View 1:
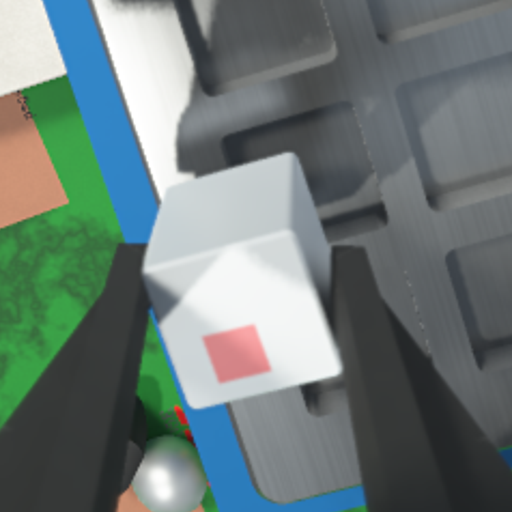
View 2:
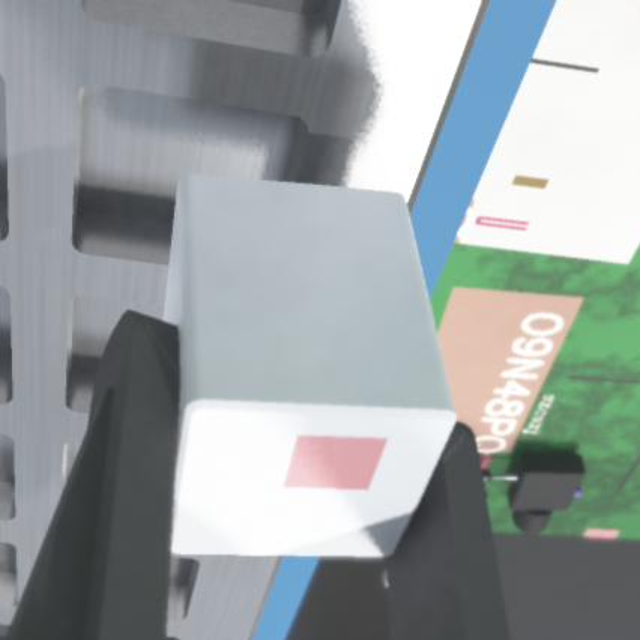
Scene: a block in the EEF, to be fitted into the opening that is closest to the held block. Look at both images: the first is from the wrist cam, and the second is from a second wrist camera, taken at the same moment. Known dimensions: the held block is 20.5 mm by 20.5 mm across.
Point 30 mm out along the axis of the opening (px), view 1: (318, 263)
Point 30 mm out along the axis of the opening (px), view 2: (165, 430)
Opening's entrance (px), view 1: (304, 181)

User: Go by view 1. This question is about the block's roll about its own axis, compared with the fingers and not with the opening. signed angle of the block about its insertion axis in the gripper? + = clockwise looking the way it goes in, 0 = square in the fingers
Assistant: -18°

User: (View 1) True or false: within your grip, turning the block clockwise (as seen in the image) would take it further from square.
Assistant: False
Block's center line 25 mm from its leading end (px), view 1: (241, 318)
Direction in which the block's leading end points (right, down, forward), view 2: [-0.10, -0.79, 0.61]
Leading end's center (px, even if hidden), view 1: (250, 230)
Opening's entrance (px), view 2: (184, 189)
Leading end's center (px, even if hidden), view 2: (277, 265)

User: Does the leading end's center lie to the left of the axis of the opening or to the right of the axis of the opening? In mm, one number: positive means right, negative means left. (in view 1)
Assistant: -8.9

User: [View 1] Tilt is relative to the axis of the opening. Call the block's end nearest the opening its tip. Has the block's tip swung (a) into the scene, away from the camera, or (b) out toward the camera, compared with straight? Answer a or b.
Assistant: b
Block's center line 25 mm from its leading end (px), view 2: (301, 478)
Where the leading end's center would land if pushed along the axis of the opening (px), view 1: (249, 205)
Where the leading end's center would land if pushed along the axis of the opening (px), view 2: (277, 194)

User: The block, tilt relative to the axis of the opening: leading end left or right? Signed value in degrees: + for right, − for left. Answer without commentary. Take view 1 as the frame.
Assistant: 4

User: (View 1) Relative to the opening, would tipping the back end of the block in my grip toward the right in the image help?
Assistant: Yes

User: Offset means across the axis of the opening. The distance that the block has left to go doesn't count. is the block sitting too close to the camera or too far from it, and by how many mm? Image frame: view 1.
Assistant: too far from the camera, 3.1 mm

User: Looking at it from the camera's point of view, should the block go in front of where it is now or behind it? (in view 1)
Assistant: front
